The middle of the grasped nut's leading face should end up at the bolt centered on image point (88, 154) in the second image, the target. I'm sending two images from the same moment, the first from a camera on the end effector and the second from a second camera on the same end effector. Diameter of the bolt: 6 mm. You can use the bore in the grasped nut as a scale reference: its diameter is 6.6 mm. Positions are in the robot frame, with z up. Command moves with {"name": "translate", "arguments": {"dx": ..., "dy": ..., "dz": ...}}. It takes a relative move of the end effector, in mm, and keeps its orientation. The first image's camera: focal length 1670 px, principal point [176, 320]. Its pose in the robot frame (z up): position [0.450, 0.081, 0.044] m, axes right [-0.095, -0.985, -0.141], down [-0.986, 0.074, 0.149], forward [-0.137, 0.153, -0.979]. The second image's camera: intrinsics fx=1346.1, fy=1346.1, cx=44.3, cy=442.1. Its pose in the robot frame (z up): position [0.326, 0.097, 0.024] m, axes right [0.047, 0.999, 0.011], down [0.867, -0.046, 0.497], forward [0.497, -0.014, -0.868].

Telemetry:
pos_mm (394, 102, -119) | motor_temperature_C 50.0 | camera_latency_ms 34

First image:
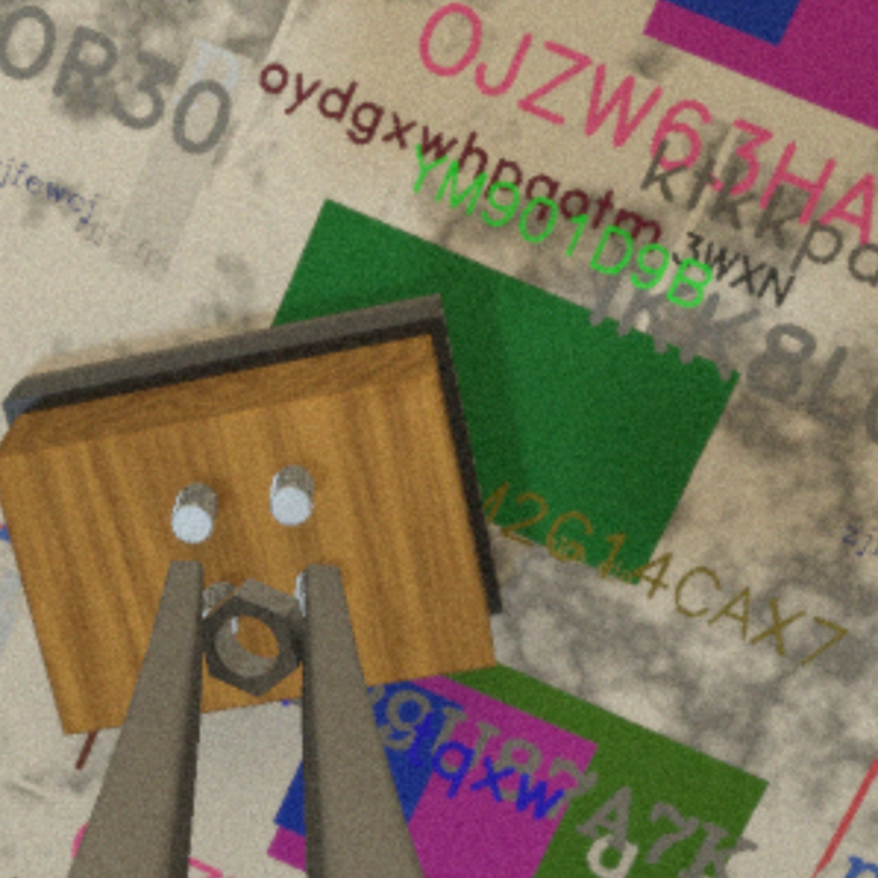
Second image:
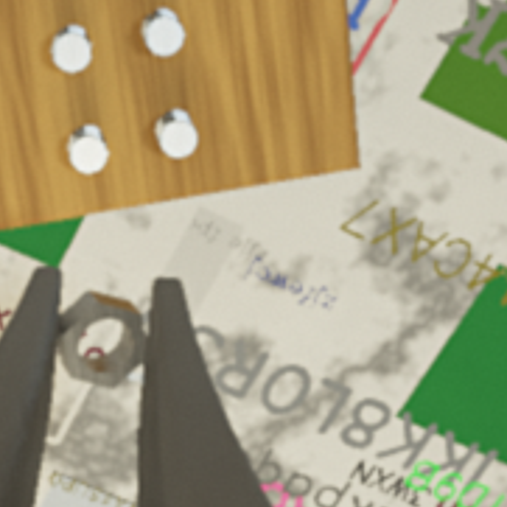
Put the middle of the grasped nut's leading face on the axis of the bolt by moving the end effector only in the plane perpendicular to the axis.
{"name": "translate", "arguments": {"dx": -9, "dy": 1, "dz": -1}}
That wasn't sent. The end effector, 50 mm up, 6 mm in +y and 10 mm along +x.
{"name": "translate", "arguments": {"dx": 10, "dy": 6, "dz": 50}}
